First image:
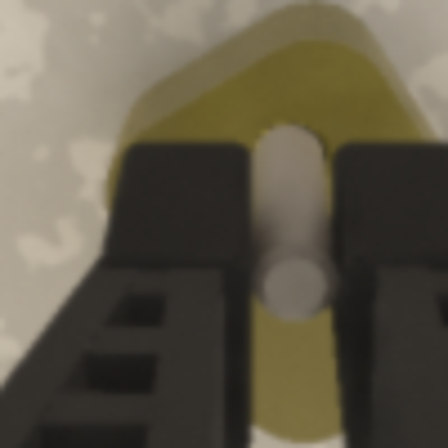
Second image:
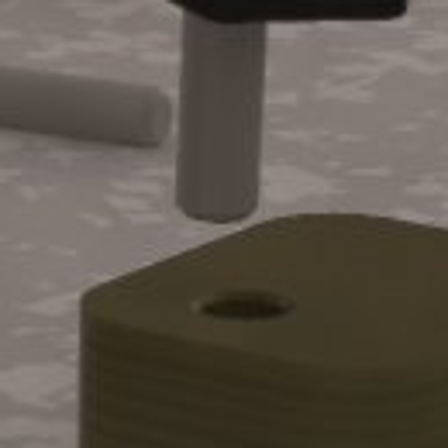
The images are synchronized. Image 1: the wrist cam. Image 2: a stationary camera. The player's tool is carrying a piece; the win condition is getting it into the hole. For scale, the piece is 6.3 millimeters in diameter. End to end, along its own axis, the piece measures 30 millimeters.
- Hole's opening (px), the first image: (292, 158)
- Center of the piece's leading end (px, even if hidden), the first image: (288, 155)
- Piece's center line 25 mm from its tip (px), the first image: (294, 262)
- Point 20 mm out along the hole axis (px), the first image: (295, 230)
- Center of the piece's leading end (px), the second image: (216, 215)
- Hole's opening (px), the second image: (242, 304)
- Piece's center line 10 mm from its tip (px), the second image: (222, 83)
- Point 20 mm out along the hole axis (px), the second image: (249, 44)
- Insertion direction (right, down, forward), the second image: [-0.02, 0.95, 0.32]
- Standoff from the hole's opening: 0.7 cm
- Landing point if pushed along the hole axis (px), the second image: (213, 310)
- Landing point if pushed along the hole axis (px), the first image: (287, 132)
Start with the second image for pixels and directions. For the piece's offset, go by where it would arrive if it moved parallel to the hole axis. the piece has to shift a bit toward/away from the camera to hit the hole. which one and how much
away, 2 mm
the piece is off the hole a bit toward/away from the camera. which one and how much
toward, 2 mm
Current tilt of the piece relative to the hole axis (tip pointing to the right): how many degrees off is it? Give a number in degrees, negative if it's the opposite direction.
-1
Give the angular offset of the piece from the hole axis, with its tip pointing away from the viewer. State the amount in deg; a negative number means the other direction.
-1
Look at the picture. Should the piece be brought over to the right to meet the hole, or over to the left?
right
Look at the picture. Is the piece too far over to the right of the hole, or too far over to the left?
left
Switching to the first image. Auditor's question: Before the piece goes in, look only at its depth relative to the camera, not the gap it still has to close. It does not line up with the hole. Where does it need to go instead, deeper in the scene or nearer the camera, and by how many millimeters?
Deeper in the scene, 3 mm
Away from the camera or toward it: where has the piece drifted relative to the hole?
Toward it
